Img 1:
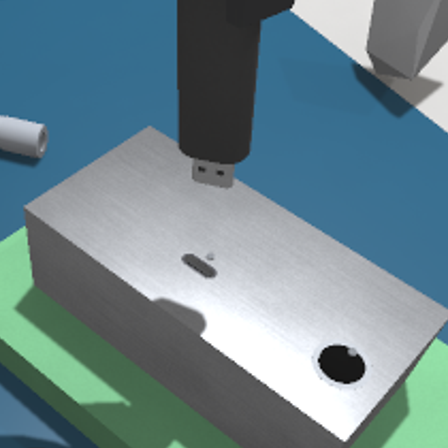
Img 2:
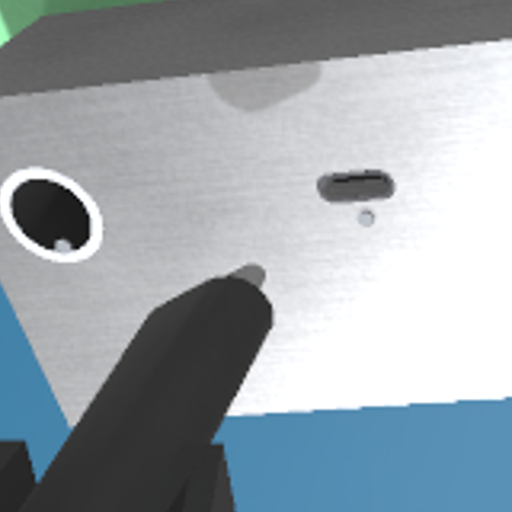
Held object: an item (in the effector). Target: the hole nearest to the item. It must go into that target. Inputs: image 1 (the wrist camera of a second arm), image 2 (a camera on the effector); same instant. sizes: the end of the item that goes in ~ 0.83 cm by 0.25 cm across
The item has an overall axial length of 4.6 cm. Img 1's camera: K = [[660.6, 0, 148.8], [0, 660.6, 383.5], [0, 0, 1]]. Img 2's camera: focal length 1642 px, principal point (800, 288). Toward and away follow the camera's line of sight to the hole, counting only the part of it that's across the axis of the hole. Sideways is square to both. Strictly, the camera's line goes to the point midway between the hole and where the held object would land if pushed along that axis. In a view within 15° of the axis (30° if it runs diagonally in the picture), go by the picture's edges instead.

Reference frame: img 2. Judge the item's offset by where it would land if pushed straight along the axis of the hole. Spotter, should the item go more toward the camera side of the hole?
No
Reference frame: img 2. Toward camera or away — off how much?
0.9 mm toward the camera.
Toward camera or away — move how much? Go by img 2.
0.9 mm away from the camera.
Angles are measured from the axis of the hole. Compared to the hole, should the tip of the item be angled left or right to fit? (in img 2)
Right.
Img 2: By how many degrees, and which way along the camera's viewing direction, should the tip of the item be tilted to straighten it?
6° toward the camera
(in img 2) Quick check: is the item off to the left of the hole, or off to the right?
It's off to the left.
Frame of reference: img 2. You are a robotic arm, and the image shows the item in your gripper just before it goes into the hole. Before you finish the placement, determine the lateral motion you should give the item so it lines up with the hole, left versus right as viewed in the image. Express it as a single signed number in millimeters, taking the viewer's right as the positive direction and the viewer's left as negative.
+3.8 mm
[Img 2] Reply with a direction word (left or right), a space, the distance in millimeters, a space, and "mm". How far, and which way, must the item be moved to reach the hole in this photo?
right 3.8 mm
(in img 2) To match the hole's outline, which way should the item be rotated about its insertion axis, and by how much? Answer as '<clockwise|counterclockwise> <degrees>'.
clockwise 20
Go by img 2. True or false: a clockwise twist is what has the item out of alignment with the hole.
False
